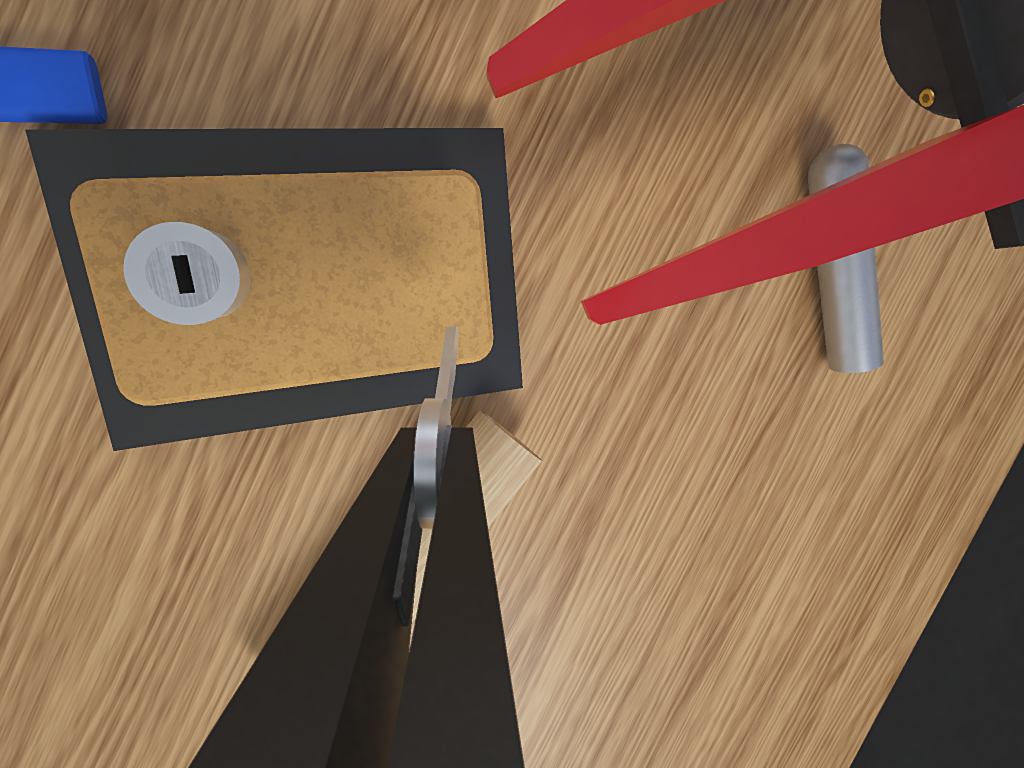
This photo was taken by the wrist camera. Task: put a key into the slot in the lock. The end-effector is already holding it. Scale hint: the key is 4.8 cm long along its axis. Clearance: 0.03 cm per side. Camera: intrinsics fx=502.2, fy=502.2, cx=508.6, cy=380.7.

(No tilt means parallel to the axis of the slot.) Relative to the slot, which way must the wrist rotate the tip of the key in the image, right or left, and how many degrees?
Left, 15 degrees
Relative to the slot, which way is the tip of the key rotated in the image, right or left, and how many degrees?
Right, 15 degrees
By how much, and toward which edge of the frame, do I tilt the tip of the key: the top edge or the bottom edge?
30° toward the bottom edge
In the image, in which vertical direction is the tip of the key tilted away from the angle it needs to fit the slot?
Up
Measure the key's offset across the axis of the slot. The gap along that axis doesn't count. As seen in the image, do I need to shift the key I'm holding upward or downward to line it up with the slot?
upward
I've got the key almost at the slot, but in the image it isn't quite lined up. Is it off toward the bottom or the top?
bottom
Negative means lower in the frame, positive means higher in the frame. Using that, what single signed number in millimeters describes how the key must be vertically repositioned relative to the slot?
+12.3 mm
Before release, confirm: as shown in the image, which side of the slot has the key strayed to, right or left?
Right
